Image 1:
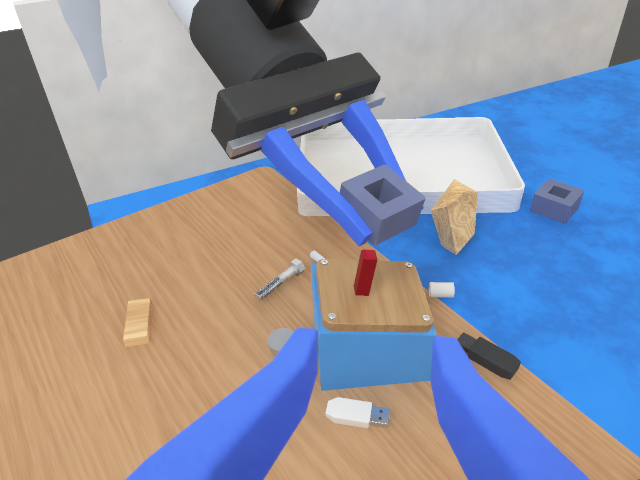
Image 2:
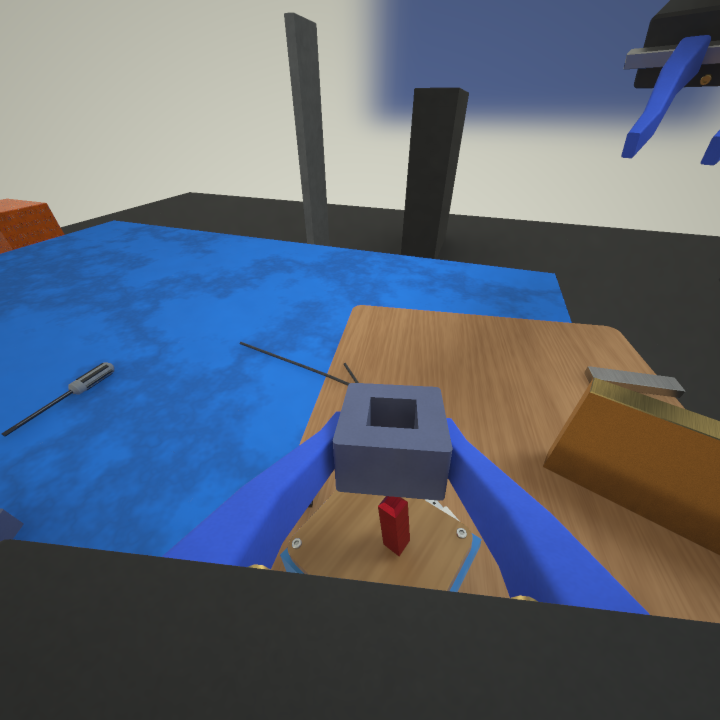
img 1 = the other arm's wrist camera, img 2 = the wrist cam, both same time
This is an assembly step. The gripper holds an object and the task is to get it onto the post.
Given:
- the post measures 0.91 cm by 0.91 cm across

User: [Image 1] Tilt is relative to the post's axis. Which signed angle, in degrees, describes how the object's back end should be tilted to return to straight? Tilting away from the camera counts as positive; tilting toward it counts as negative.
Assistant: +8°

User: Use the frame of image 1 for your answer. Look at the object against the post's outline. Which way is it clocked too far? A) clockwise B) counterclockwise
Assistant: B

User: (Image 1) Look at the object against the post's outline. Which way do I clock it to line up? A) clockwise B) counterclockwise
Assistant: A

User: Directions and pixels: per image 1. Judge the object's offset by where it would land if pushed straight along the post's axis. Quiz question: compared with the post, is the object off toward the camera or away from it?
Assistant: Toward it

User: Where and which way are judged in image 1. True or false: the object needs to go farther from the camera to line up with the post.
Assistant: True

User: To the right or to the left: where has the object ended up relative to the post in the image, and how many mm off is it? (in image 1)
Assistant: To the left, 1 mm

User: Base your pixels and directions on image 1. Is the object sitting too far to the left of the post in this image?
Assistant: Yes
